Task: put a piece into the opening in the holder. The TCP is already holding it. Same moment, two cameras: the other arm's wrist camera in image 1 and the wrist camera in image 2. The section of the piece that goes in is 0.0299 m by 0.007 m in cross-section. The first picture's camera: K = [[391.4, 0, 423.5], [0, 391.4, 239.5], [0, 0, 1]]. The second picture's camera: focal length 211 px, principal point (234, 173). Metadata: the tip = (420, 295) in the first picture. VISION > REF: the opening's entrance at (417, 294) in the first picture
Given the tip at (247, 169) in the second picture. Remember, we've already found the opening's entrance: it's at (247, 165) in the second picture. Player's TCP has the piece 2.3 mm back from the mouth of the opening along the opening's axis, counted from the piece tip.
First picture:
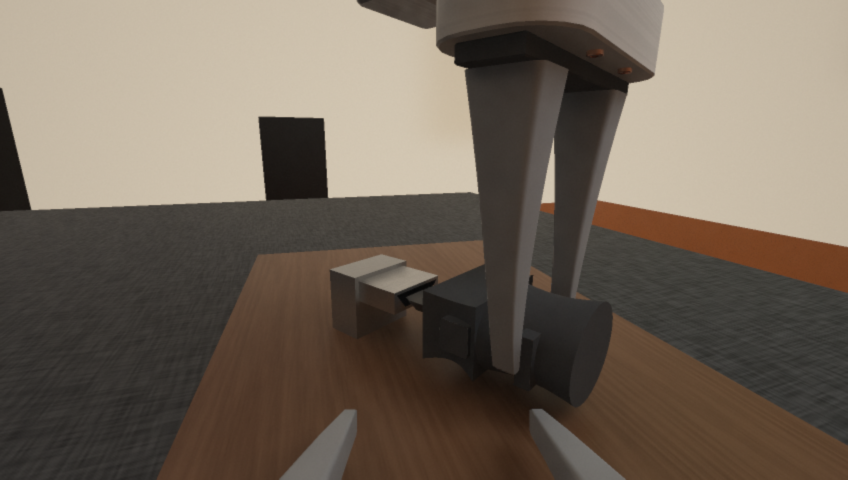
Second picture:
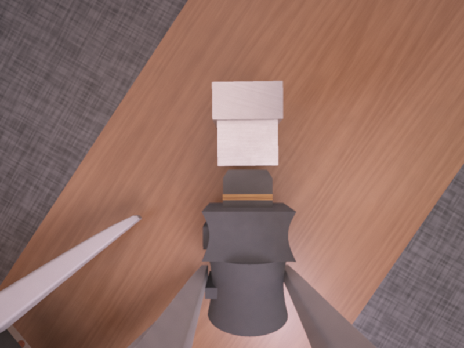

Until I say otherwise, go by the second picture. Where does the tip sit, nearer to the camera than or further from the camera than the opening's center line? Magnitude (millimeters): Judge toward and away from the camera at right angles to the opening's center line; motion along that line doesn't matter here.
Further, 0.3 mm

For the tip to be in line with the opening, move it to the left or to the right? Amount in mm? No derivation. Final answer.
0.0 mm
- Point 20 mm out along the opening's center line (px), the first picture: (447, 303)
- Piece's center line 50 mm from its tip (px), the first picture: (505, 323)
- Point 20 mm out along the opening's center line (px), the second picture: (247, 198)
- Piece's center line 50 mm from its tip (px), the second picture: (247, 250)
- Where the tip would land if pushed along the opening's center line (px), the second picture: (247, 165)
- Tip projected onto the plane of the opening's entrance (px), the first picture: (417, 294)
